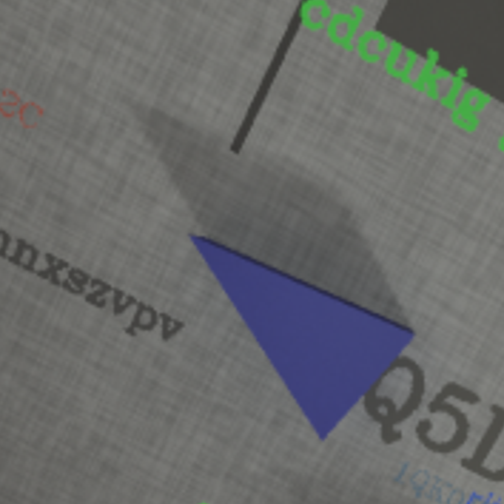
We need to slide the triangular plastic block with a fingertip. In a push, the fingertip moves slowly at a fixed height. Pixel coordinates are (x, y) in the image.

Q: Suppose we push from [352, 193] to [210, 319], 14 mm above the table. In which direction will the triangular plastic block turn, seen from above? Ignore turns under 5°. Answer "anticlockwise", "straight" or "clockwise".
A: anticlockwise
